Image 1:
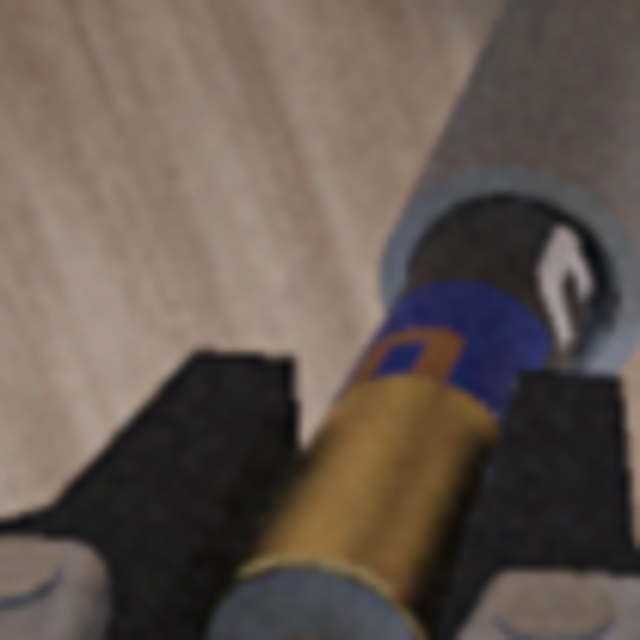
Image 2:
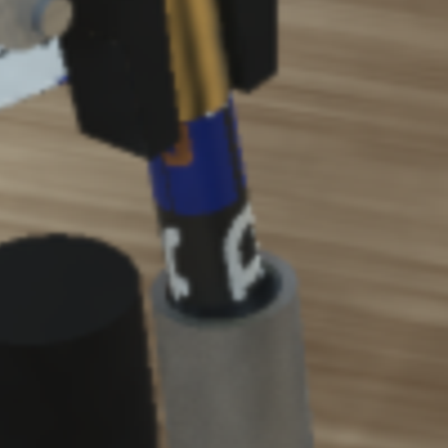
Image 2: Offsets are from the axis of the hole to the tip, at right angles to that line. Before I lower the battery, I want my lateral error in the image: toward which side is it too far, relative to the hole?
The left.

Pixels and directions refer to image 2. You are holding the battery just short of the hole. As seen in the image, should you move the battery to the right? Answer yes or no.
Yes

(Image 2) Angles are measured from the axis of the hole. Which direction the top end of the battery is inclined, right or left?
It is inclined to the left.

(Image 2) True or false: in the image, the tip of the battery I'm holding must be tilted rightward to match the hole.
False

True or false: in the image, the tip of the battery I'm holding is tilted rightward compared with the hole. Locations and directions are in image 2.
True
